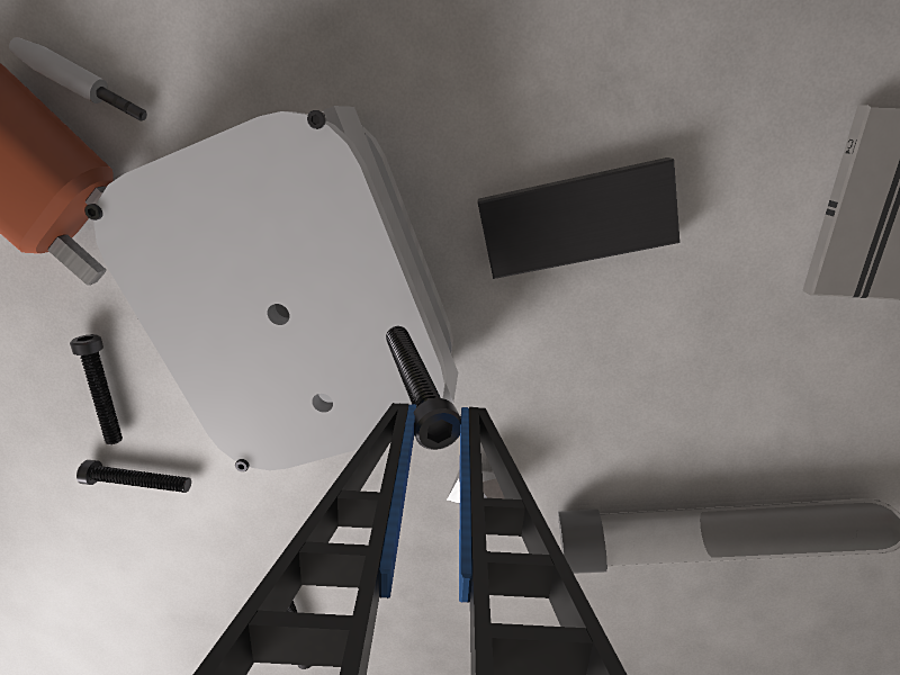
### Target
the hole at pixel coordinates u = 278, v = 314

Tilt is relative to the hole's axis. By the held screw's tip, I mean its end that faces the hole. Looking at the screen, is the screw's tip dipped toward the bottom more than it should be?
No

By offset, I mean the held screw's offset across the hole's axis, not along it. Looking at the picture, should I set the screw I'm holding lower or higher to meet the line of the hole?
higher

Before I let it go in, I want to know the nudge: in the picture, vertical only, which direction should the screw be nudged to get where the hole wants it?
Up

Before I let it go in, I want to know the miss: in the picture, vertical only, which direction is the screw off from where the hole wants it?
Down

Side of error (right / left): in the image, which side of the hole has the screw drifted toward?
Right

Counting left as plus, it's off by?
-34.5 mm

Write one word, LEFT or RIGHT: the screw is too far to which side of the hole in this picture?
RIGHT

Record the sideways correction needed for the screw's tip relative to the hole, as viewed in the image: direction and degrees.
Right, 21°
